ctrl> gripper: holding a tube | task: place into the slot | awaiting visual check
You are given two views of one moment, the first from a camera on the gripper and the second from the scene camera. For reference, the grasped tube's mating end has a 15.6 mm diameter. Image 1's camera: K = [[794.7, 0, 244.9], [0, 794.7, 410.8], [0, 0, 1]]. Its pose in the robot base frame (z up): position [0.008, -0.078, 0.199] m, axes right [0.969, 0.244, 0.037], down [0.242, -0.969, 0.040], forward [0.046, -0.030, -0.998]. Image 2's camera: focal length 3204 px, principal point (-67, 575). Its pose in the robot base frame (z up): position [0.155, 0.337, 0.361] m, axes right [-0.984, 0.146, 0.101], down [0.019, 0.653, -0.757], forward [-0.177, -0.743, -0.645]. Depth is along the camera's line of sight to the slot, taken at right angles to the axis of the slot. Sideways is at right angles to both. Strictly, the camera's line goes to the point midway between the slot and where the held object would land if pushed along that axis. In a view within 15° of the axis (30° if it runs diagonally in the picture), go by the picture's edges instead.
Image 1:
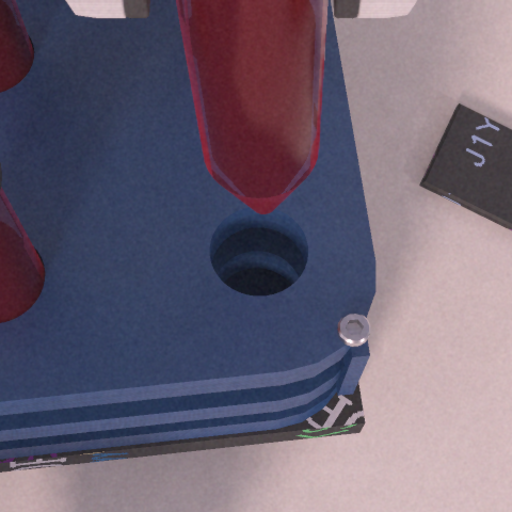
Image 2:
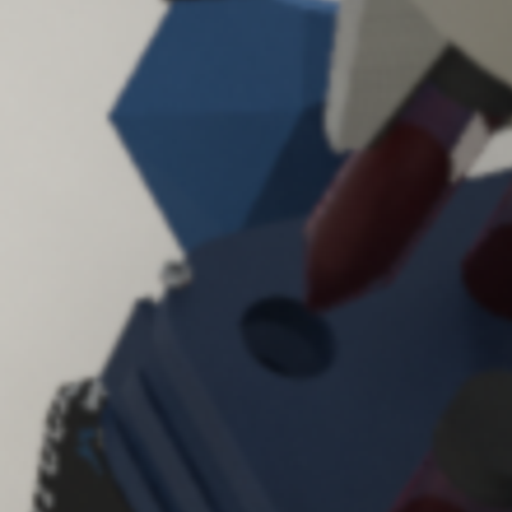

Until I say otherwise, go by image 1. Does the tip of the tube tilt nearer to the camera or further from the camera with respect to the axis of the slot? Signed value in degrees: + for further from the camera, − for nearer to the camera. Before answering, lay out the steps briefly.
If it were straight, the tube would be seen about 31° from end-on
It's seen about 31° from end-on
Its tail end leans 31 - 31 = 0°
=> 0
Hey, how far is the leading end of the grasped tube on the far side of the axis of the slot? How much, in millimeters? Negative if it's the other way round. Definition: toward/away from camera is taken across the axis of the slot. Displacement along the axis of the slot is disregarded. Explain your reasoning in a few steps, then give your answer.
Image 1: tip at (264, 202), slot at (259, 250)
Image 2: tip at (315, 304), slot at (289, 337)
Let g be the gap along the axis, d the offset away from image 1's camera, and s the offset to the right in image 1
s ≈ 0.5 mm
In image 1 it looks 7.1 mm out along the axis: 0.46 g + 0.89 d = 7.1
In image 2 it looks 6.4 mm out along the axis: 0.67 g - 0.54 d - 0.51 s = 6.4
Solving: g = 11.6 mm, d = 2.0 mm
=> +2.0
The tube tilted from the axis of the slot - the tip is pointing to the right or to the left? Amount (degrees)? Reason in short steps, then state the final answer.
Tip at (264, 202)
30 mm back along its center line: (255, 63)
If it were straight, that would be at (270, 64)
The difference has a component of 14.6 px to the left
At about 8.73 px/mm, that's 14.6 / 8.73 = 1.7 mm
Its tail end leans asin(1.7 / 30) = 3° that way, so its tip points to the right
=> Right, 3°
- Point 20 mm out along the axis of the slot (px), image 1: (261, 183)
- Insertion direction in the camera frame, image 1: [0.00, 0.27, 0.96]
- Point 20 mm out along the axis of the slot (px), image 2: (333, 260)
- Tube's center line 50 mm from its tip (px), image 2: (454, 95)
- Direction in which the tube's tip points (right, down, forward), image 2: [-0.30, 0.53, 0.79]
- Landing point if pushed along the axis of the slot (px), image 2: (290, 347)
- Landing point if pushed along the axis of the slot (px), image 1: (262, 239)
